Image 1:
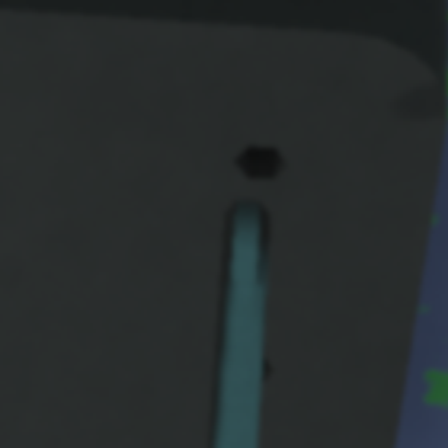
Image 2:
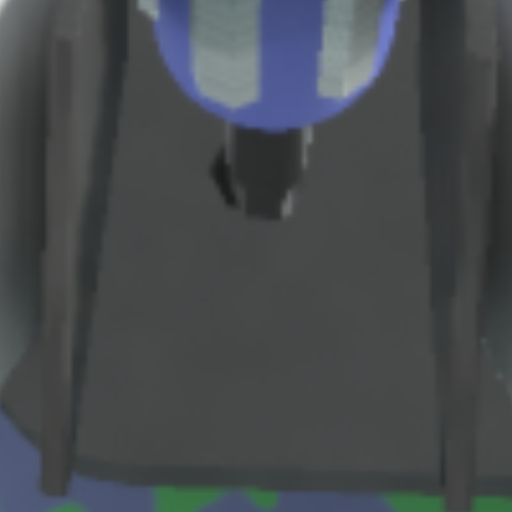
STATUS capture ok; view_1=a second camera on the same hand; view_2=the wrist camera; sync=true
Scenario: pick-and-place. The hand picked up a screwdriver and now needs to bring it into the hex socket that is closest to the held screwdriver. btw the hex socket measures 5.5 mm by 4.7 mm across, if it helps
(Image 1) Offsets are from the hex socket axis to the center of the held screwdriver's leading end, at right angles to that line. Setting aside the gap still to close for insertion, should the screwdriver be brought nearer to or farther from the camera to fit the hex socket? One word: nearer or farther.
farther
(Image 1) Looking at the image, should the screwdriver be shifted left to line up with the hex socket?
No
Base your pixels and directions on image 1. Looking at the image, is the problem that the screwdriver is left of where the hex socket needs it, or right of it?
It's left of it.
